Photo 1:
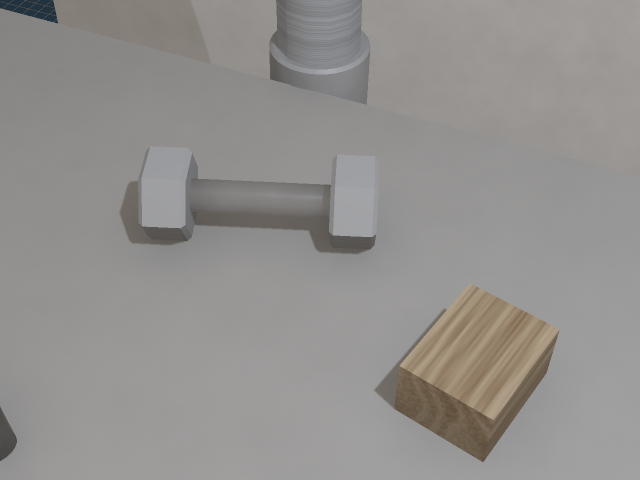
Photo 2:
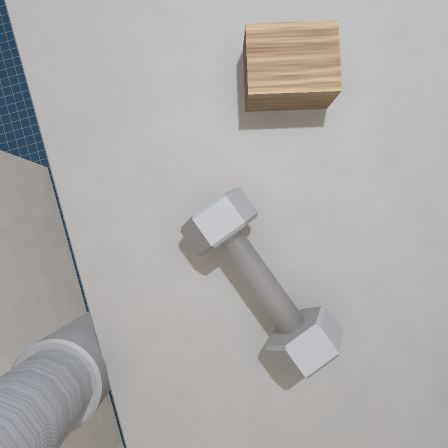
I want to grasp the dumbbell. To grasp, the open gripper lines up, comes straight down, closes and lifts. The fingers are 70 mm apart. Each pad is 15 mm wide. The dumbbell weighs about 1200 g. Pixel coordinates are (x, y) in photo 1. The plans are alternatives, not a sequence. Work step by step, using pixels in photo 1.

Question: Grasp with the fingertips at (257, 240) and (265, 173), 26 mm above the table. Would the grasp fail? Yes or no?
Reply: Way in: clear.
The fingers overlap it by 16 mm from their tips.
Width at the pads: 23 mm
Once gripped, the pads press on it head-on.
Weight: about 1200 g
Center of mass: (261, 198), 0 mm horizontally from the middle of where it's gripped
The pads can hold that.
Answer: No

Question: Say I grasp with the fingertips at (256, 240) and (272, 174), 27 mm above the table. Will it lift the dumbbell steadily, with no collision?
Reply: Way in: clear.
The fingers overlap it by 15 mm from their tips.
Width at the pads: 24 mm
Once gripped, the pads press on it head-on.
Weight: about 1200 g
Center of mass: (261, 198), 3 mm horizontally from the middle of where it's gripped
The pads can hold that.
Answer: Yes

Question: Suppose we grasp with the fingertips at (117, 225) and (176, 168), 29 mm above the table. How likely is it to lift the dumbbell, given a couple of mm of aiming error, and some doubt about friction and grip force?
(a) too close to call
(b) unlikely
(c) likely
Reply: Way in: a finger hits the dumbbell at (182, 156).
Answer: b
